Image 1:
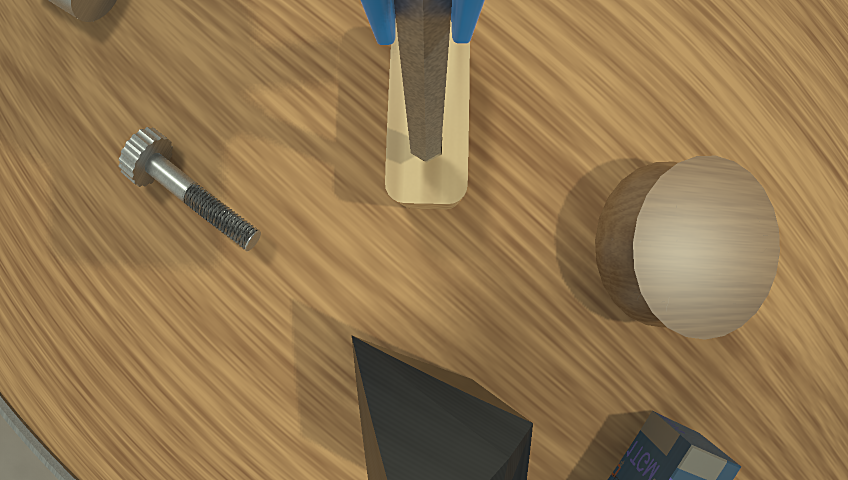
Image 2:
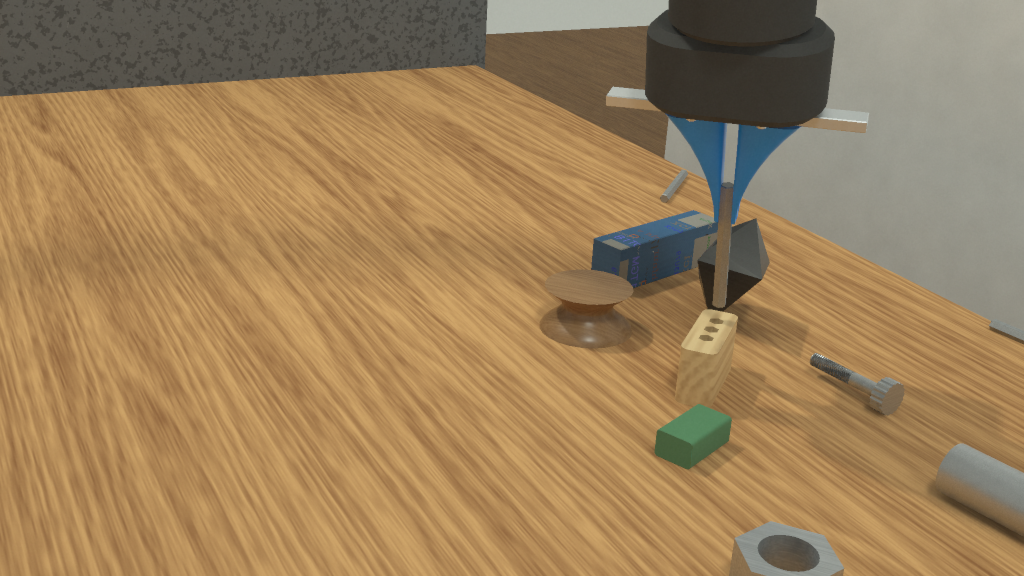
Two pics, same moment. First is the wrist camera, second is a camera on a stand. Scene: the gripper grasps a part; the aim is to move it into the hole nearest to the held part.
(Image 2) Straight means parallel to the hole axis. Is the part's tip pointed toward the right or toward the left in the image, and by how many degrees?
Toward the right, 3°
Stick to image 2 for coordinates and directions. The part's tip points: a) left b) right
b
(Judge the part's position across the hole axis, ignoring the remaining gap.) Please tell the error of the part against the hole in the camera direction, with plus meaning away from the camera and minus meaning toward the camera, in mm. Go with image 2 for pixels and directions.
+1.7 mm
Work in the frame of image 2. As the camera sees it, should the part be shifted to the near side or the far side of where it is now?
the near side
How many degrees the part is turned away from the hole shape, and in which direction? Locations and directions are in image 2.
3° counterclockwise
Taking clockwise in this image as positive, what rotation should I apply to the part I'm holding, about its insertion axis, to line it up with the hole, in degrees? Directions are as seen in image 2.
+3°
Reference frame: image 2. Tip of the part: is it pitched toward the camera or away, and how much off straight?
Away, 9°
